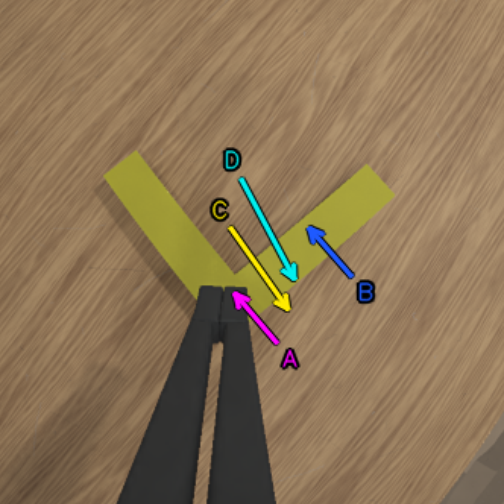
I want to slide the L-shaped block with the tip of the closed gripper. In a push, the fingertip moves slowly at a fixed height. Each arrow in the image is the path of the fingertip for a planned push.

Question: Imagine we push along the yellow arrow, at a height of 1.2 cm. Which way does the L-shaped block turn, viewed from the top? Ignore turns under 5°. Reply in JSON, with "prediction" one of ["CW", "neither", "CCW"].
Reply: {"prediction": "neither"}
